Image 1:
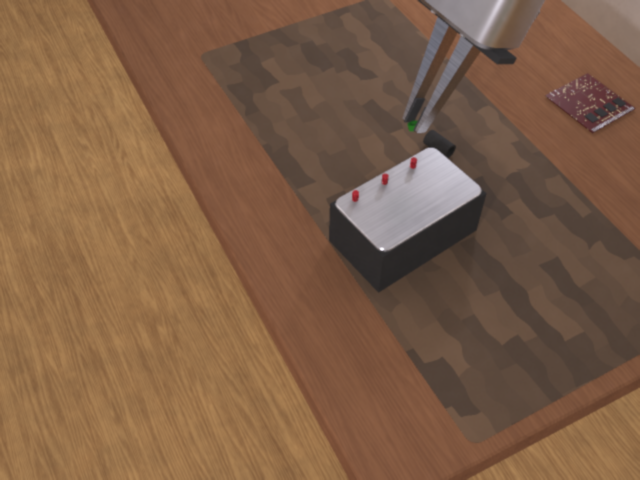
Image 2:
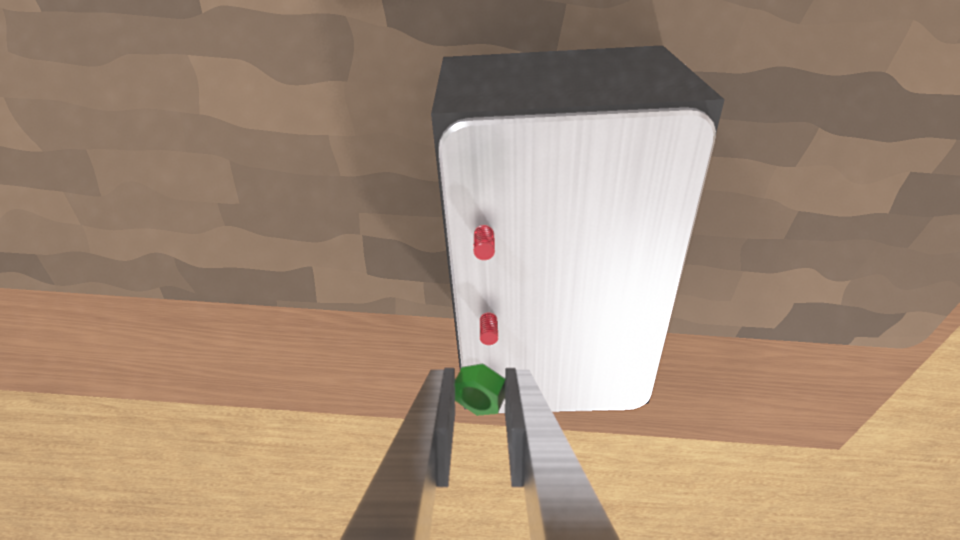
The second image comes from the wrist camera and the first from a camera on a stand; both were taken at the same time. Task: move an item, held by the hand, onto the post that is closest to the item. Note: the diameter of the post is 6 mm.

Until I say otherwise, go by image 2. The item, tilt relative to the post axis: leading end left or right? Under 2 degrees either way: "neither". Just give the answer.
Right
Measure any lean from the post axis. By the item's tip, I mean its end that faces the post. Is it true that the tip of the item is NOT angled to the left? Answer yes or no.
yes
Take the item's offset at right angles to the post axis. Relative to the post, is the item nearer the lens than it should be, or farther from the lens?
Farther
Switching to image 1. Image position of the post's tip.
(414, 159)
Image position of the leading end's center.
(414, 128)
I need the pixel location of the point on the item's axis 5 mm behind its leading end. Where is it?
(413, 123)
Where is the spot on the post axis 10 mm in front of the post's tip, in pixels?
(415, 151)
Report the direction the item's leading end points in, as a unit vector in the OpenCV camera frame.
[0.20, 0.81, 0.55]
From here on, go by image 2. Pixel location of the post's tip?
(484, 252)
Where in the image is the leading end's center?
(484, 380)
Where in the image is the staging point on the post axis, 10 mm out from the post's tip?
(484, 275)
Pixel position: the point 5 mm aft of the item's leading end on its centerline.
(475, 398)
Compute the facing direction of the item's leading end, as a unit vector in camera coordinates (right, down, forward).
[0.37, -0.57, 0.73]
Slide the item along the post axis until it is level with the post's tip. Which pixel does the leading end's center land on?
(483, 266)
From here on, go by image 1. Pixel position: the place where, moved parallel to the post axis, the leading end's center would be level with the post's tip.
(409, 161)
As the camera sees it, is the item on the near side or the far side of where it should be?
the near side
